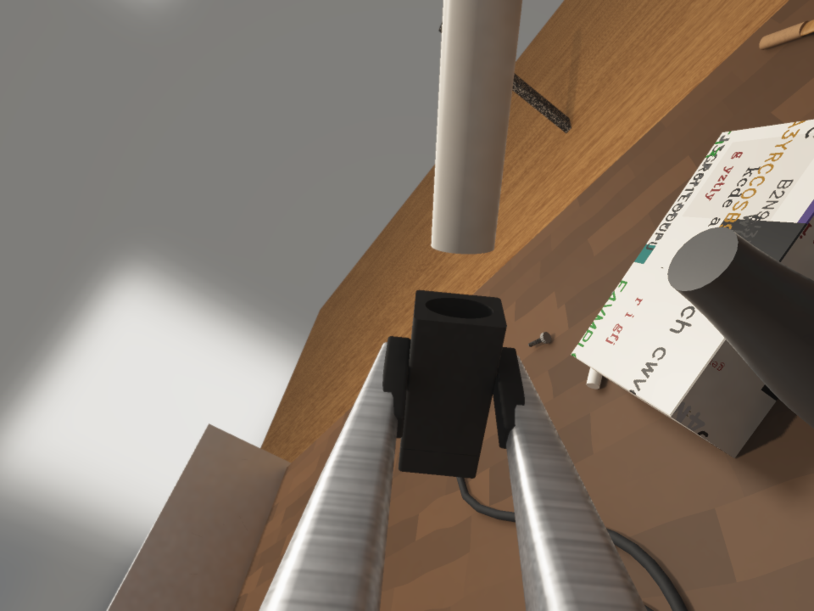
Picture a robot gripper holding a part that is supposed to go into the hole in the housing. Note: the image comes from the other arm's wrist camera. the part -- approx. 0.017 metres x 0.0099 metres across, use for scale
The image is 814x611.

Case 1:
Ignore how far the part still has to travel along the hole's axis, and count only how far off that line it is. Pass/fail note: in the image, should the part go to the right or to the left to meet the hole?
To the right

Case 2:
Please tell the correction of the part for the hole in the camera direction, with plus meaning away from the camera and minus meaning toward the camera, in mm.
-15.7 mm

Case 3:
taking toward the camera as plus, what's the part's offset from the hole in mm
-15.7 mm

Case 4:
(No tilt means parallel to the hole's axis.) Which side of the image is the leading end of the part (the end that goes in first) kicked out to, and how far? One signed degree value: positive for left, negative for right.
-3°

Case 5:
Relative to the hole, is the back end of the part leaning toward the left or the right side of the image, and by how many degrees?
Toward the left side, 3 degrees

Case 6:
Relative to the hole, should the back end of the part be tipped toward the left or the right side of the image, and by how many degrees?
Toward the right side, 3 degrees
